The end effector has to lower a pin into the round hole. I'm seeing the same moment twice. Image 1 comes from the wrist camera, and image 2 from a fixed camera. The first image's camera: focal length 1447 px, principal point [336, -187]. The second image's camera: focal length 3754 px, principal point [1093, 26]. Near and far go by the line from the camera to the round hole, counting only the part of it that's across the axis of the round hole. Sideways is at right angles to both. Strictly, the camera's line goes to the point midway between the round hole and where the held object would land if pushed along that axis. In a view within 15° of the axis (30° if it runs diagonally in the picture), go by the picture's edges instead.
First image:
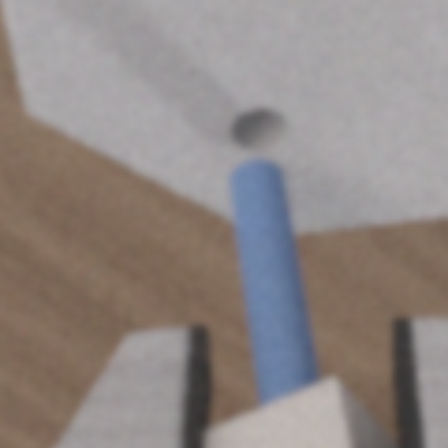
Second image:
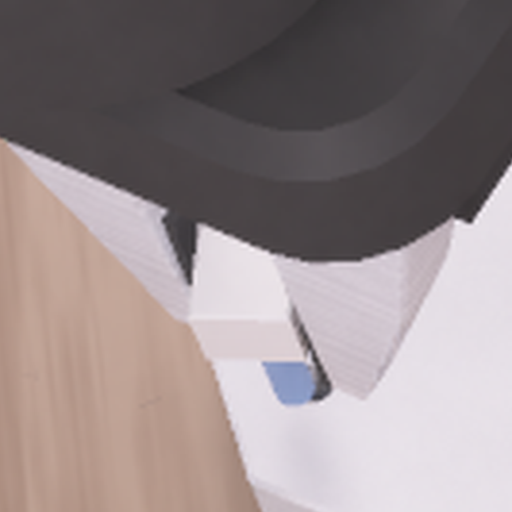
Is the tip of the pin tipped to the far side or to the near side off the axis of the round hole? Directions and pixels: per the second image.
Far side

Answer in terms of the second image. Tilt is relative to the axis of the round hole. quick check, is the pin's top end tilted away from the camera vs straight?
no

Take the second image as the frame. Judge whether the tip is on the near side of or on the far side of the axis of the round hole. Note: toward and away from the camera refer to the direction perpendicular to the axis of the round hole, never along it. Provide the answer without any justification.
Near side

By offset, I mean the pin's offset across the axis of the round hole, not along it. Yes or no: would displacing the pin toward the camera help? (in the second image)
No

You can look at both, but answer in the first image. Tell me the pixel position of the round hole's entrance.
[259, 130]

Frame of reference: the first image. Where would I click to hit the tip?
[255, 174]

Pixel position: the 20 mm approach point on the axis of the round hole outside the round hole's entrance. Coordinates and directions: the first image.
[272, 285]

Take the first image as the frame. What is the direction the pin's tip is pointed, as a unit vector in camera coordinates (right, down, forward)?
[-0.17, -0.59, 0.79]

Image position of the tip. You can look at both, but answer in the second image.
[295, 389]

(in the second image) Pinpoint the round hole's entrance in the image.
[314, 383]

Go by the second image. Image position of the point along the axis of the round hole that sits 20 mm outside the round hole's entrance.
[290, 322]

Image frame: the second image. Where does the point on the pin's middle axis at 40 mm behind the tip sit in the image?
[251, 287]

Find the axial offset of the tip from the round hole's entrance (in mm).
3.1 mm

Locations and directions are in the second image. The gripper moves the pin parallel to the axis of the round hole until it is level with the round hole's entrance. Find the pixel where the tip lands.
[298, 398]

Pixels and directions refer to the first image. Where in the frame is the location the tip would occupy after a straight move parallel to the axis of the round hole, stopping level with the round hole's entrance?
[254, 151]

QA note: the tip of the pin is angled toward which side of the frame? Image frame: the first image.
Left
